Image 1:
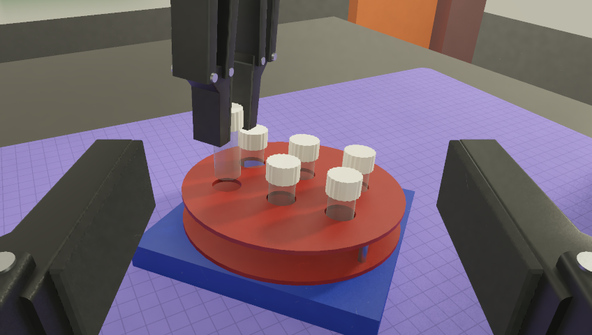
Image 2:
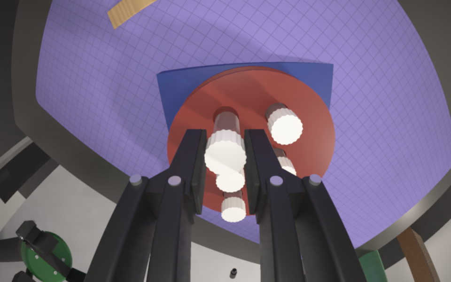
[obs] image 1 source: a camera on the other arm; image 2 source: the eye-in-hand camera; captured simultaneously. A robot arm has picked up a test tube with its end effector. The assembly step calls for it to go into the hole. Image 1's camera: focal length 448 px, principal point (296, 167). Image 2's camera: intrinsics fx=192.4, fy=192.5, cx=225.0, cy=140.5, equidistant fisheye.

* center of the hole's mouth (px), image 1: (226, 184)
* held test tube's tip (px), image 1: (227, 175)
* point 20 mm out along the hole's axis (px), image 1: (226, 156)
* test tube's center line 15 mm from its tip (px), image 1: (227, 154)
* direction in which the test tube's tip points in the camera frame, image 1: [-0.04, 0.89, 0.45]
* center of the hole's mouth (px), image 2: (225, 118)
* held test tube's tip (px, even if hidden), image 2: (226, 122)
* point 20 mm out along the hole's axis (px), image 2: (225, 130)
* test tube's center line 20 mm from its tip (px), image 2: (226, 135)
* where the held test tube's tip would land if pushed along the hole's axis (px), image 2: (226, 118)
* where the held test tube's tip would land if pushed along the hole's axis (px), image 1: (227, 184)

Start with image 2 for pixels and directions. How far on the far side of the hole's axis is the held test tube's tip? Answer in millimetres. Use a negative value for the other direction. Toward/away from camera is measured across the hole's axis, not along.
0.2

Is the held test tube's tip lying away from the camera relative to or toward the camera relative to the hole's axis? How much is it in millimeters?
away, 0.2 mm

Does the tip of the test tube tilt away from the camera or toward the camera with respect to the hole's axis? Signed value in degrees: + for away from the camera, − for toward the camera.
1

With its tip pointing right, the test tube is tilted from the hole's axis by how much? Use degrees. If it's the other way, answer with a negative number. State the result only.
1

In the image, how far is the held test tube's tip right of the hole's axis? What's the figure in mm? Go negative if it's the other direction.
0.8

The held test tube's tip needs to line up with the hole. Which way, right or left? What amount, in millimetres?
left, 0.8 mm

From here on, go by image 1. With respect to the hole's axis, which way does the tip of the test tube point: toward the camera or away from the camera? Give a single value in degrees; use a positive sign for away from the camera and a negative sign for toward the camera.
1
